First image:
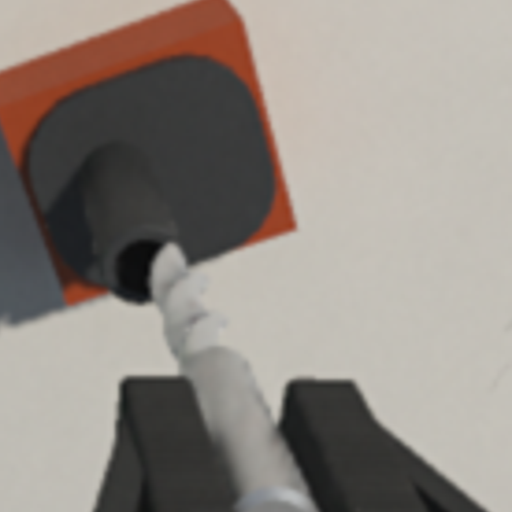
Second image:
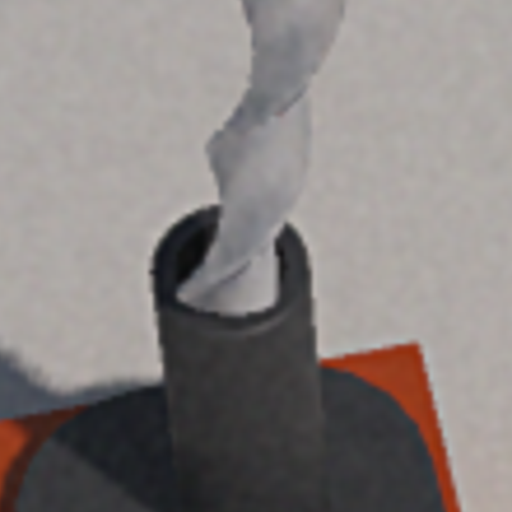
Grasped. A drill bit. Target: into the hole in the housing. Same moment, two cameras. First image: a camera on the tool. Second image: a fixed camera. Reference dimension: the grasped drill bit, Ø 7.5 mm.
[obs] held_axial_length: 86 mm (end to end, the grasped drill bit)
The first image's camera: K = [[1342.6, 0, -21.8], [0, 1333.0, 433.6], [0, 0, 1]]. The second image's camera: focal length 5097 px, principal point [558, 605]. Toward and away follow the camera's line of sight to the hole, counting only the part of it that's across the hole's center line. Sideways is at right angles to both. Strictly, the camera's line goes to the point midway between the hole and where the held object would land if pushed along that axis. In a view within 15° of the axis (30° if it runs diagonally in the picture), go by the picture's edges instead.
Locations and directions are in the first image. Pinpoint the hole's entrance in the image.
[143, 267]
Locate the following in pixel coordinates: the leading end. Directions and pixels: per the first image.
[174, 269]
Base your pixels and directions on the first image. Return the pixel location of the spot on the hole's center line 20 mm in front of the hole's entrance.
[163, 330]
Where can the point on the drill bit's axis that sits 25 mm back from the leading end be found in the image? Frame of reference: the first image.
[192, 319]
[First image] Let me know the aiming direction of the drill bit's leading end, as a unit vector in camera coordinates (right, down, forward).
[0.05, -0.36, 0.93]
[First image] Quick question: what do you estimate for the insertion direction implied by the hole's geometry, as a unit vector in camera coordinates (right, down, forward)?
[-0.02, -0.51, 0.86]
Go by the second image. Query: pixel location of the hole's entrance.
[229, 267]
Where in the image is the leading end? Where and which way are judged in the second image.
[227, 295]
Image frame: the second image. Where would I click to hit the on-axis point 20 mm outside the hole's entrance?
[213, 117]
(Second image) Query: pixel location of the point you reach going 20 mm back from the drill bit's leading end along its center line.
[261, 136]
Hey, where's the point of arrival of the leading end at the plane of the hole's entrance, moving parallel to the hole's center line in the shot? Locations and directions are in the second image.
[229, 311]
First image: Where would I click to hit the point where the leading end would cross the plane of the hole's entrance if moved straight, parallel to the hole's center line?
[171, 263]
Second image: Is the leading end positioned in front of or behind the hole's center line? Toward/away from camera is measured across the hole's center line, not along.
In front
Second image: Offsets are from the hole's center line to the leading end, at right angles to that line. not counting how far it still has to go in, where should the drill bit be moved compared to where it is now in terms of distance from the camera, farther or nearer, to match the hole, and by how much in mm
farther, 3.9 mm
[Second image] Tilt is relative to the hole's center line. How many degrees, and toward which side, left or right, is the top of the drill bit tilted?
10 degrees, right
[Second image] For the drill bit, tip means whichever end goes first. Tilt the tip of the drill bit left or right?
Right
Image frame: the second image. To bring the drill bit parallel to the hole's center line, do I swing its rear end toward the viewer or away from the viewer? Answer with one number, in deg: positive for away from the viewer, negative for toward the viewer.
-1
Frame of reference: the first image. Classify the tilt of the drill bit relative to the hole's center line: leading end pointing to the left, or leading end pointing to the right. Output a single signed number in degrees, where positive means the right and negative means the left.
0
